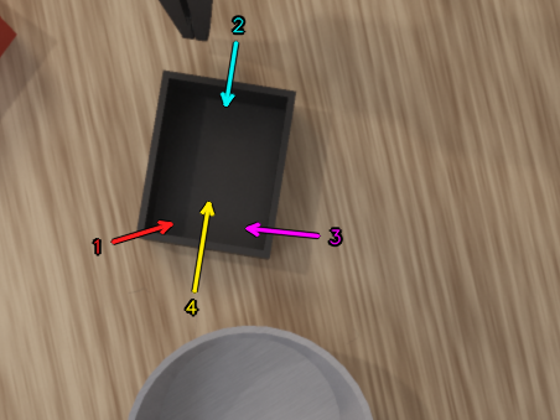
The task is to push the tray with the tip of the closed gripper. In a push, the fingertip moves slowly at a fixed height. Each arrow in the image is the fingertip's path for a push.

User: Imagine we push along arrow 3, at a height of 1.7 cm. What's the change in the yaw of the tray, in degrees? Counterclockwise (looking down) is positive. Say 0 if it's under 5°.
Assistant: -16
